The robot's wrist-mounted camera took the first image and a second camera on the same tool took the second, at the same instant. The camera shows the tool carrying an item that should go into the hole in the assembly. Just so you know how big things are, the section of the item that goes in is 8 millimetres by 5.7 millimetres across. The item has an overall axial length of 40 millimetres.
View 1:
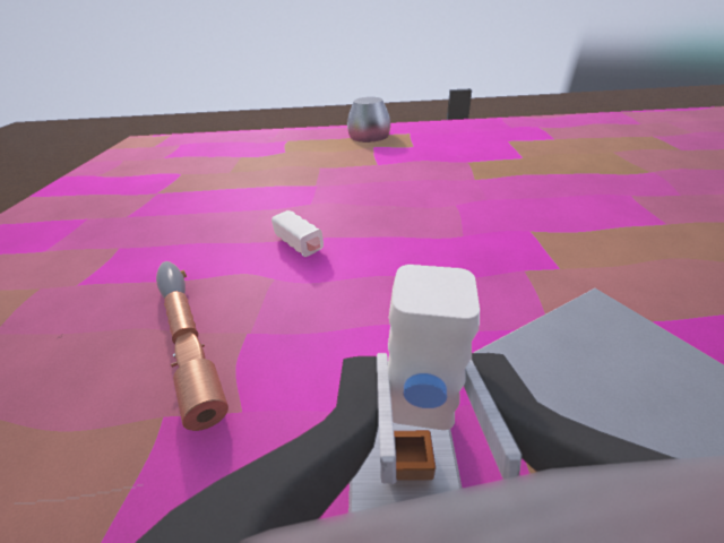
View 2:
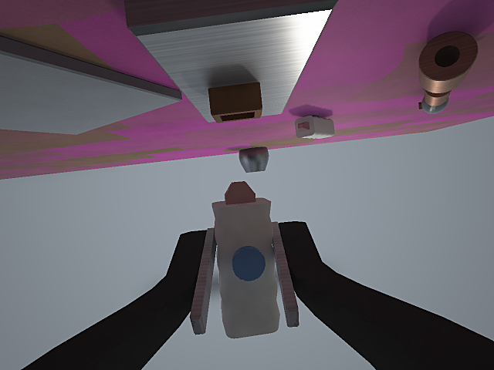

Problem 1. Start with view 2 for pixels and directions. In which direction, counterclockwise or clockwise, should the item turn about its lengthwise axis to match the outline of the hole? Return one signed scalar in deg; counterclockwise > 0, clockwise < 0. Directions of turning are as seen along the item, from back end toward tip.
9

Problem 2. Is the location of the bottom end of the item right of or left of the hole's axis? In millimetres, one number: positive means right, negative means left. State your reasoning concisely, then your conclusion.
Tip at (238, 181), hole at (237, 116)
Gap along the axis ≈ 17.4 mm
Pushed straight in, it lands at (231, 118)
Its miss has a component of 6.4 px left
Scale that way ≈ 3.69 px/mm
Offset = 6.4 / 3.69 = 1.7 mm
Final answer: -1.7

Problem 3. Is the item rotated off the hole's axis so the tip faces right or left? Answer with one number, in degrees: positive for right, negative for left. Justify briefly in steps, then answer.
Tip at (238, 181)
30 mm back along its center line: (247, 288)
If it were straight, that would be at (249, 288)
The difference has a component of 2.5 px left
At about 3.58 px/mm, that's 2.5 / 3.58 = 0.7 mm
Its back end leans asin(0.7 / 30) = 1° that way, so its tip points right
Final answer: 1

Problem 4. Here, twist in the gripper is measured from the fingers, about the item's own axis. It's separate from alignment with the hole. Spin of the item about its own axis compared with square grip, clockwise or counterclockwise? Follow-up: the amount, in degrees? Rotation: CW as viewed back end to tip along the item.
Clockwise, 9°

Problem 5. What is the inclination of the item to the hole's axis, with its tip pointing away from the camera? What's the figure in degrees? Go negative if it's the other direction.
-1

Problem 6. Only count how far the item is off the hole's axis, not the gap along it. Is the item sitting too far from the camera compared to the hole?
Yes
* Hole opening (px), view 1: (409, 448)
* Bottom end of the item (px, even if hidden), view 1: (418, 411)
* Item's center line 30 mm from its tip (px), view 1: (430, 326)
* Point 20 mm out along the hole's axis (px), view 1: (412, 410)
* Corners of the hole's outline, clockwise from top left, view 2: (219, 116), (254, 111), (254, 117), (222, 121)
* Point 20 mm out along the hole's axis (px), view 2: (245, 190)
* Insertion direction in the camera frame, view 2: [-0.11, -0.99, -0.03]
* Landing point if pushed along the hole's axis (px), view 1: (415, 444)

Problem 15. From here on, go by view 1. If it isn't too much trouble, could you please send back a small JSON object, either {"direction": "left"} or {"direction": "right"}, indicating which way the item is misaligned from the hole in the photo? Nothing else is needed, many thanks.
{"direction": "right"}

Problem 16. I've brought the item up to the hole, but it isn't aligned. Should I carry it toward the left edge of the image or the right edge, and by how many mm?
The left edge, 1.5 mm
